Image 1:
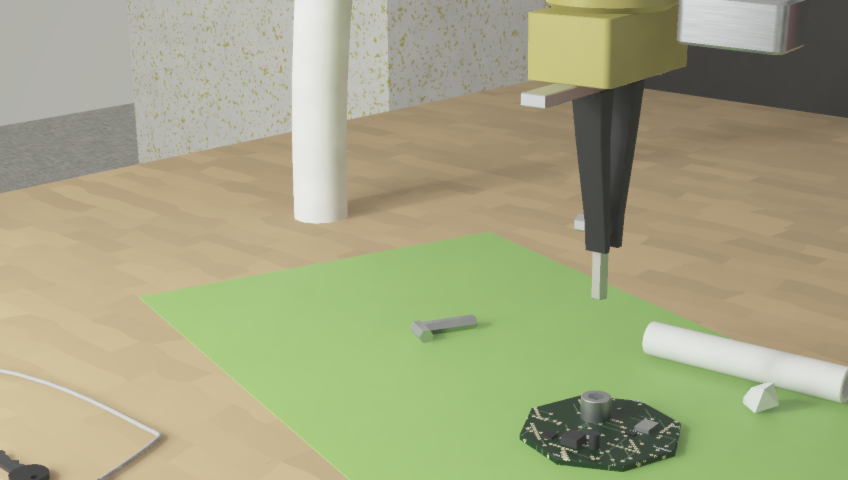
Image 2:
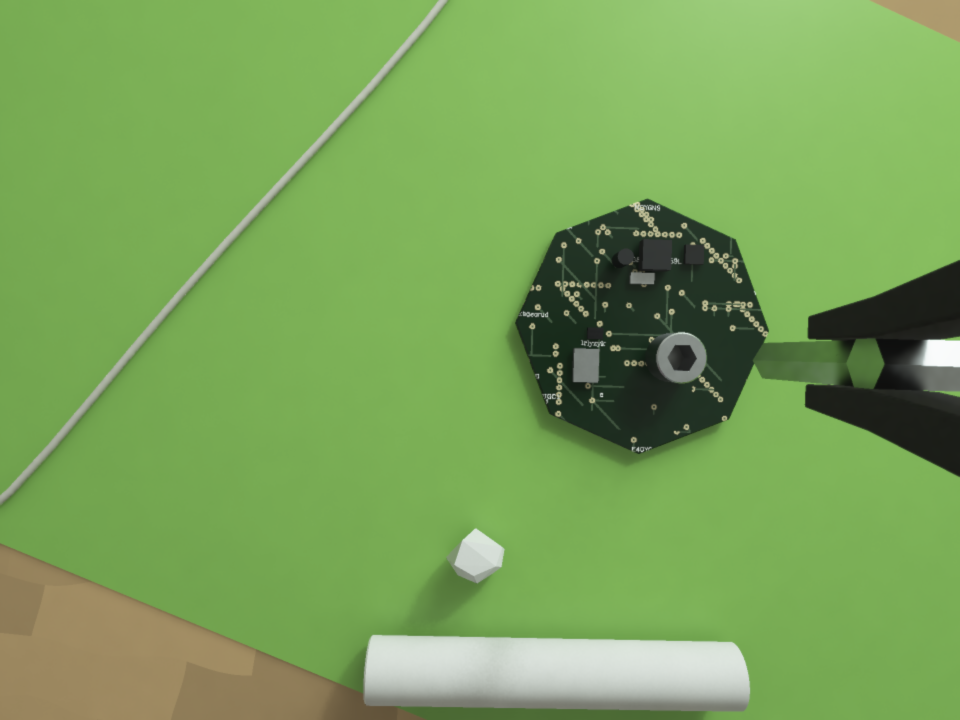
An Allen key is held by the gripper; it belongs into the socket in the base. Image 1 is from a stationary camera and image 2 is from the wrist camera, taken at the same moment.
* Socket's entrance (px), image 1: (596, 396)
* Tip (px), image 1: (599, 297)
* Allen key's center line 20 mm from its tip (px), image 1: (600, 260)
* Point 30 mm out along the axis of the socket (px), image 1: (597, 342)
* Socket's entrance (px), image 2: (682, 358)
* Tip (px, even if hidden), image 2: (771, 360)
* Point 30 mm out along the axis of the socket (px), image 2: (723, 359)
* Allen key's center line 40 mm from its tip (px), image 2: (903, 364)
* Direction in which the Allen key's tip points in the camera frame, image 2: [-0.03, -0.01, 1.00]
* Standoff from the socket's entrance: 54.7 mm
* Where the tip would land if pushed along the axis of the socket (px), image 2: (682, 358)
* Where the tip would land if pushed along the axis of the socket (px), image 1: (596, 396)
